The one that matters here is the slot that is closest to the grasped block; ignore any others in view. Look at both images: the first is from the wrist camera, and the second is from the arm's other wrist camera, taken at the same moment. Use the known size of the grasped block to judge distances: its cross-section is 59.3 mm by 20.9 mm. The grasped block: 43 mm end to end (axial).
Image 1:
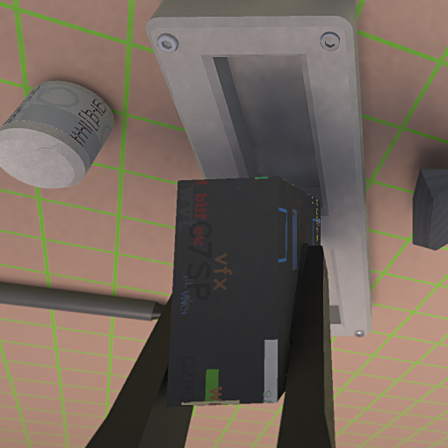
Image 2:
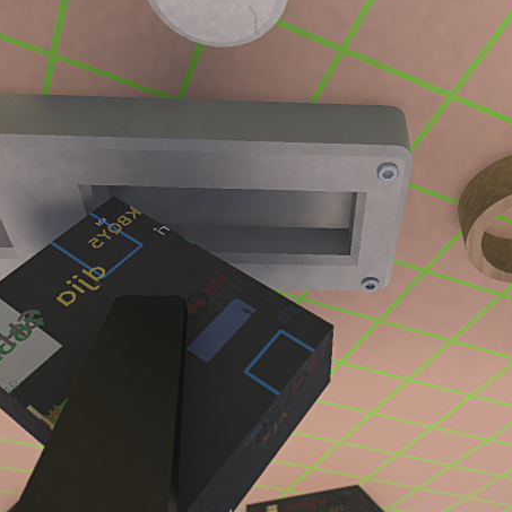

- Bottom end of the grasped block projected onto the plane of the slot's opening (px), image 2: [226, 228]
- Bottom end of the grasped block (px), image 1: [265, 193]
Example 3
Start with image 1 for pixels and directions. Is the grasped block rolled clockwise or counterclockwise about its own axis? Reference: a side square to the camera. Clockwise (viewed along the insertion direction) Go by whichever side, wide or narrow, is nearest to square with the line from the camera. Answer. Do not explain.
Counterclockwise
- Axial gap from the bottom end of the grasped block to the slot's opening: 17.2 mm
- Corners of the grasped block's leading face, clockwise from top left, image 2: [113, 195], [334, 325], [330, 381], [131, 256]
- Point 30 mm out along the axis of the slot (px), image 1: [255, 232]
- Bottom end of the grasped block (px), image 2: [218, 285]
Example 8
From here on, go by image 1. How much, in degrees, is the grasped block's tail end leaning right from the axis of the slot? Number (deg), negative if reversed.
12
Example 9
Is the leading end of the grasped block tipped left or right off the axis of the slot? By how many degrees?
Left, 12°
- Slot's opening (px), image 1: [275, 148]
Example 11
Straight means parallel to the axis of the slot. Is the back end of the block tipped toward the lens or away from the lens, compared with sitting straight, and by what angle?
Away from the lens, 33°
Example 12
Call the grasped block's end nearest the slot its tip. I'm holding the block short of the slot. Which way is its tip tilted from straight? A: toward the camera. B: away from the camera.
A
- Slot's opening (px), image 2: [227, 228]
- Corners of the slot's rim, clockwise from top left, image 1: [210, 61], [299, 60], [323, 212], [257, 213]
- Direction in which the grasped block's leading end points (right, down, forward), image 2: [0.56, -0.57, 0.60]
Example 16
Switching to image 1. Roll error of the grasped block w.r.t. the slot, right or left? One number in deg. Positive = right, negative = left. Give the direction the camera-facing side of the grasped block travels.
-1
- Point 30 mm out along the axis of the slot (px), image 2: [211, 335]
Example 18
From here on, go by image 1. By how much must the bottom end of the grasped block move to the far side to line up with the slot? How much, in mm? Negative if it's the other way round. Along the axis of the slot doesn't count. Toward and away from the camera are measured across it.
0.0
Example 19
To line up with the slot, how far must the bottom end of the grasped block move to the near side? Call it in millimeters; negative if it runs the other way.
0.0
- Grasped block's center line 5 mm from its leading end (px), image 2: [203, 301]
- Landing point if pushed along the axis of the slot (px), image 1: [275, 148]
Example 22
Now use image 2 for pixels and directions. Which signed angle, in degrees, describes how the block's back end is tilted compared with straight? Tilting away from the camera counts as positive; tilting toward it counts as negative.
+8°
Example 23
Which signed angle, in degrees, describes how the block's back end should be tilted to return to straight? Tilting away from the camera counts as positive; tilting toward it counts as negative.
-8°
